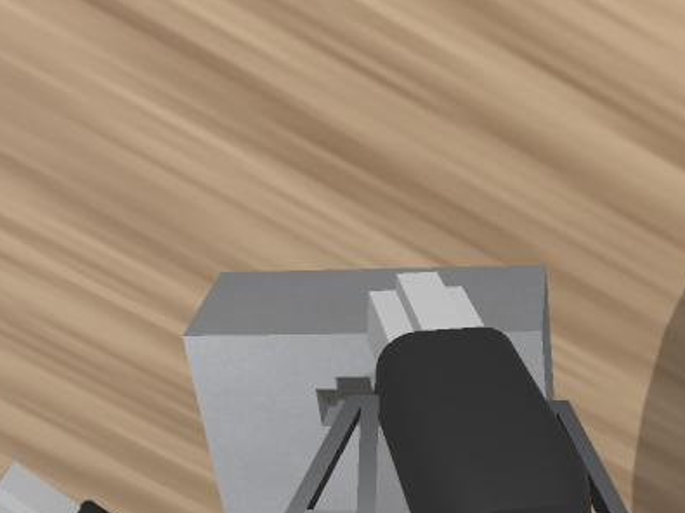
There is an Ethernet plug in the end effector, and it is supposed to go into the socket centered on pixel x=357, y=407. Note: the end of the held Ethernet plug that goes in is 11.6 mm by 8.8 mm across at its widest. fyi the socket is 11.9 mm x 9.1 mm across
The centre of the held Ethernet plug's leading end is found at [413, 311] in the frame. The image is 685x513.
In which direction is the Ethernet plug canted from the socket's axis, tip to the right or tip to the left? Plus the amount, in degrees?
19° left
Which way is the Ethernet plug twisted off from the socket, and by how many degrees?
Clockwise, 9°
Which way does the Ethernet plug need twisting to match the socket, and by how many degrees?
Counterclockwise, 9°
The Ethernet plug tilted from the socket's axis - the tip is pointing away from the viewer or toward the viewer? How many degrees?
8° away
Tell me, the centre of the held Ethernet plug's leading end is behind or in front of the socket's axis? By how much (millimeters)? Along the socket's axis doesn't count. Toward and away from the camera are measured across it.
29.7 mm in front
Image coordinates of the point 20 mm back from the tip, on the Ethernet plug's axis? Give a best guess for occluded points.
[455, 401]
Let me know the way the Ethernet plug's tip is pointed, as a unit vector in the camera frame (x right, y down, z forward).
[-0.22, -0.39, 0.89]
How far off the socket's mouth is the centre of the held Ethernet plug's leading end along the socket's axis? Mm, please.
16.0 mm
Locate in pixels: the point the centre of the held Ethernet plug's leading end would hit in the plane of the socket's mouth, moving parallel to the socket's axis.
[430, 249]
